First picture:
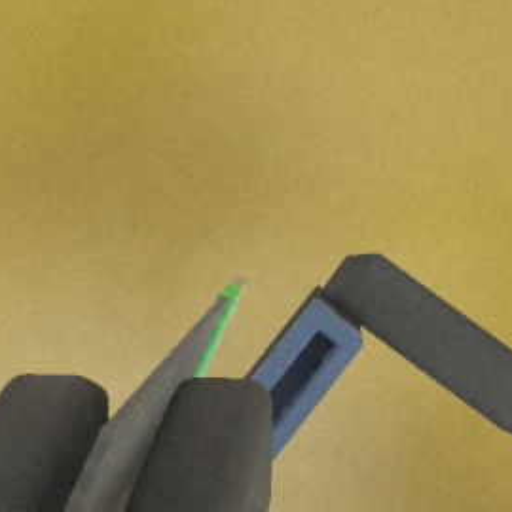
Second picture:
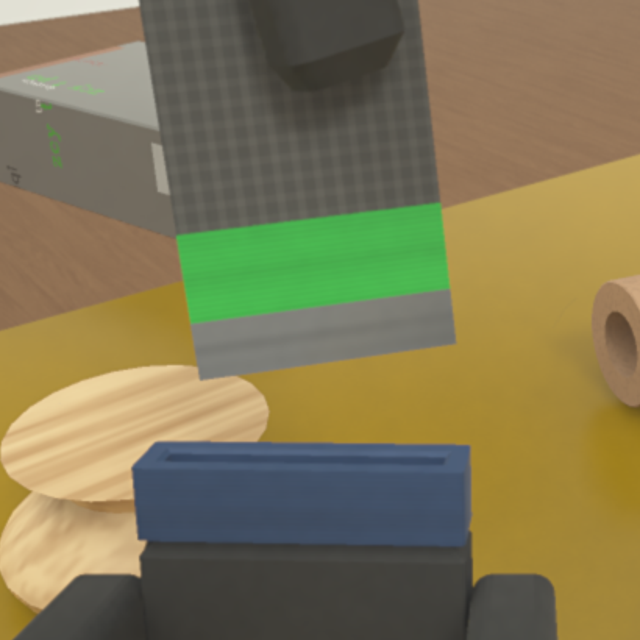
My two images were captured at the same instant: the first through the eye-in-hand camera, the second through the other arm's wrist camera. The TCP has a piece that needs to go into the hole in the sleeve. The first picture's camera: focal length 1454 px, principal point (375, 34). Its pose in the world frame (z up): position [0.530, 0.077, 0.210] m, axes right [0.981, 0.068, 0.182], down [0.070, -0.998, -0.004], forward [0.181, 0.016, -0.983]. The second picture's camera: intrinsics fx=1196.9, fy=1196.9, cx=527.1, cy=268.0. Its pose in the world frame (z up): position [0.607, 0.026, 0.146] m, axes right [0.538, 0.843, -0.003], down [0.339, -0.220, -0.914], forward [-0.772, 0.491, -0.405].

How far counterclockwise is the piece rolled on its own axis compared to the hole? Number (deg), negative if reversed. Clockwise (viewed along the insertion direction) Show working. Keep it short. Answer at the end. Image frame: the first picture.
Across its tip, its midline runs from (184, 388) to (196, 393)
Matched to the hole, that would run from (185, 386) to (195, 395)
So it's rolled about 14° counterclockwise
Answer: 14
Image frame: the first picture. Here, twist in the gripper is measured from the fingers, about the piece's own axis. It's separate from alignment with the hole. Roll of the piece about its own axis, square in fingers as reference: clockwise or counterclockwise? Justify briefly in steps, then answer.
Across its tip, its midline runs from (184, 388) to (196, 393)
Square in the fingers, that would run from (184, 390) to (197, 391)
So it's rolled about 24° clockwise
Answer: Clockwise
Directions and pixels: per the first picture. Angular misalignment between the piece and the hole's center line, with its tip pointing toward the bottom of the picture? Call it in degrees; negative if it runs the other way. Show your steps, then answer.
Tip at (190, 391)
20 mm back along its center line: (139, 463)
If it were straight, that would be at (156, 437)
The difference has a component of 26.0 px toward the bottom of the picture
At about 18.17 px/mm, that's 26.0 / 18.17 = 1.4 mm
Its rear end leans asin(1.4 / 20) = 4° that way, so its tip points toward the top of the picture
Answer: -4
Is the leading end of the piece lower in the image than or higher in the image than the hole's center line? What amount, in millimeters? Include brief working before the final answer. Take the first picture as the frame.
Tip at (190, 391), hole at (248, 438)
Gap along the axis ≈ 4.8 mm
Pushed straight in, it lands at (196, 382)
Its miss has a component of 56.1 px toward the top of the picture
Scale that way ≈ 13.95 px/mm
Offset = 56.1 / 13.95 = 4.0 mm
Answer: Higher, 4.0 mm
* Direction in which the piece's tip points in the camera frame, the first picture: [0.02, 0.04, 1.00]
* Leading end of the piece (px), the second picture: (330, 360)
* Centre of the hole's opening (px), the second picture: (304, 456)
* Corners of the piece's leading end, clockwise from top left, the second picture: (200, 376), (454, 340), (456, 344), (199, 380)
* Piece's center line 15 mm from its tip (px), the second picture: (300, 143)
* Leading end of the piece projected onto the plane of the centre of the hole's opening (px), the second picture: (333, 426)
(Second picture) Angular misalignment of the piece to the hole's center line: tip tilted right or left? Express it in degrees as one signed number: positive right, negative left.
5
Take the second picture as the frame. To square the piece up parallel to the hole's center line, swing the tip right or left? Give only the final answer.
Left
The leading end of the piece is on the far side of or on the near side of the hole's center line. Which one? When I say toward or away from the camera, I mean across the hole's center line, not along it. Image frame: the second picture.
Far side
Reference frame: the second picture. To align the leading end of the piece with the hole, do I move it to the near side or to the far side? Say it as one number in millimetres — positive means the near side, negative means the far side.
5.2
